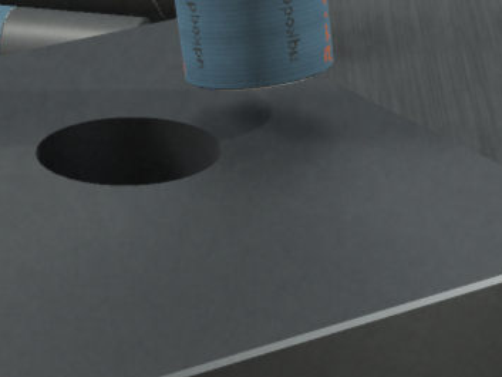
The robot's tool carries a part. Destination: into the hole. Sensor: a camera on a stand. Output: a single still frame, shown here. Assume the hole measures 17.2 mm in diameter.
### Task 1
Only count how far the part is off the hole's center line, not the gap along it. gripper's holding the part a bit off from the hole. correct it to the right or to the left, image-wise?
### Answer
to the left
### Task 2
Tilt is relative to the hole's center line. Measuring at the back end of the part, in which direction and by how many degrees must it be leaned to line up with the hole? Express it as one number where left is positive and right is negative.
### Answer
-7°
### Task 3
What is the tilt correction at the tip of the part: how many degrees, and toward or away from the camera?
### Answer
7° away from the camera
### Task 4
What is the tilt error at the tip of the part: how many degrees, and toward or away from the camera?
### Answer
7° toward the camera
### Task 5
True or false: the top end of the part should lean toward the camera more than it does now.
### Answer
True
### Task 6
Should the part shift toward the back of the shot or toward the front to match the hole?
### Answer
Toward the front
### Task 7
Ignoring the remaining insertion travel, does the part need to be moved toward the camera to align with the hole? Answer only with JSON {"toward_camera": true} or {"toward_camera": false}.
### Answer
{"toward_camera": true}
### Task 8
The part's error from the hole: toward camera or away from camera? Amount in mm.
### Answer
Away from camera, 9.6 mm.
